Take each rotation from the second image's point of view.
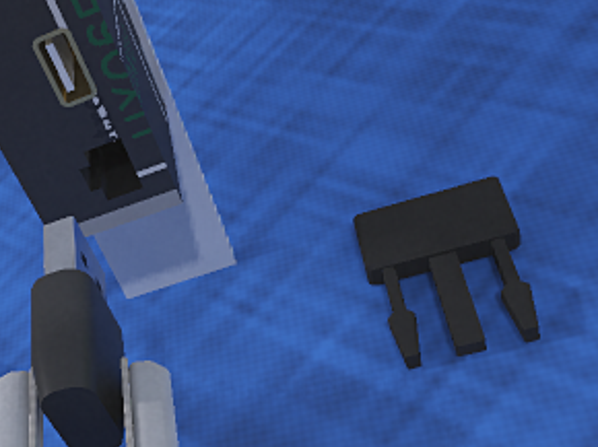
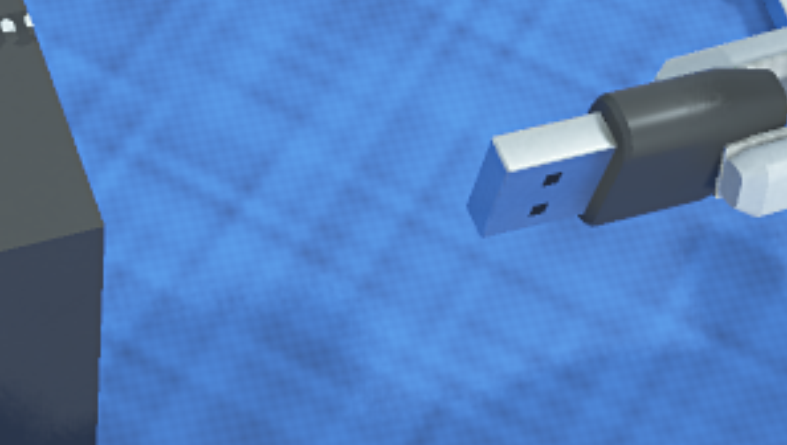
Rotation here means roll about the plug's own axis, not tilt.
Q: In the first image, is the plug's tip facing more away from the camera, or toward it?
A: away
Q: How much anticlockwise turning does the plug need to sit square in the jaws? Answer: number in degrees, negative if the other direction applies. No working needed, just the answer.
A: 17
